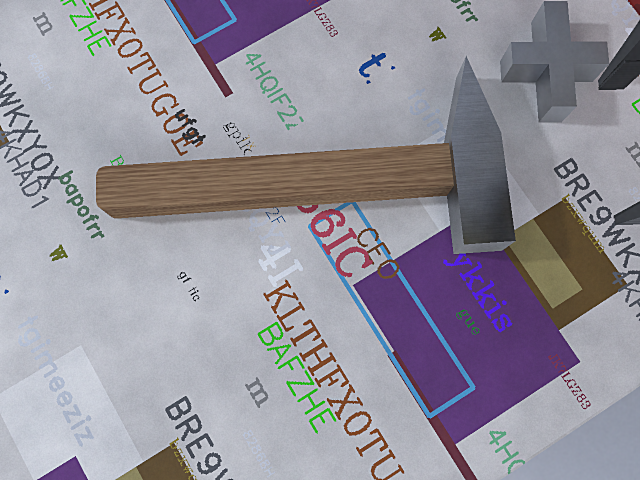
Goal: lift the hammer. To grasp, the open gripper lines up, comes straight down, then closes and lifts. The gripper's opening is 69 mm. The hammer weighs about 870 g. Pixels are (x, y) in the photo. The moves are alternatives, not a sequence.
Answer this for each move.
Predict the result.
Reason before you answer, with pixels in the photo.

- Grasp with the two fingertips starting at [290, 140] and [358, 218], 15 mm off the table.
Way in: clear.
The fingers overlap it by 9 mm from their tips.
Width at the pads: 43 mm
Once gripped, the pads press on it about 30° from head-on.
Weight: about 870 g
Center of mass: [452, 173], 86 mm horizontally from the middle of where it's gripped
That's more twist than the pads can resist.
Answer: It swings in the fingers, since they grip too far from its center of mass.

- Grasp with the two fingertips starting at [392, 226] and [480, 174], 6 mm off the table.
Way in: a finger hits the hammer at [485, 153].
Answer: A finger hits the hammer on the way in.
